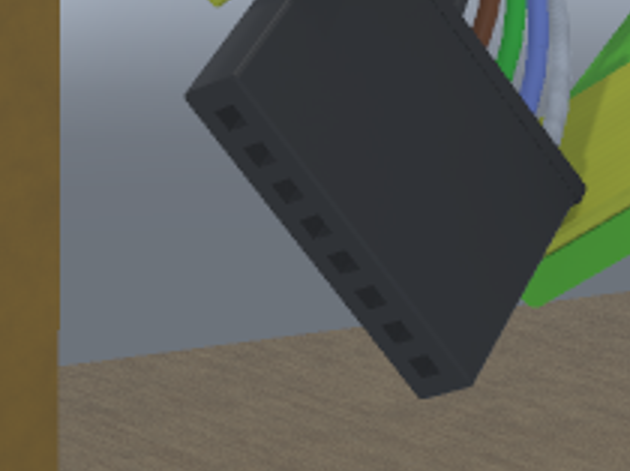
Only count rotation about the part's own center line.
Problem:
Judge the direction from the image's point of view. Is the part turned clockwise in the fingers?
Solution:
Yes

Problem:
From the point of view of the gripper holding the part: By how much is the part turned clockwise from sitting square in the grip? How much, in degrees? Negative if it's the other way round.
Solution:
-7

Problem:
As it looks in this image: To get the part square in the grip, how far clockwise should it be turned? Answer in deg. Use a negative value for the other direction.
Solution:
-7
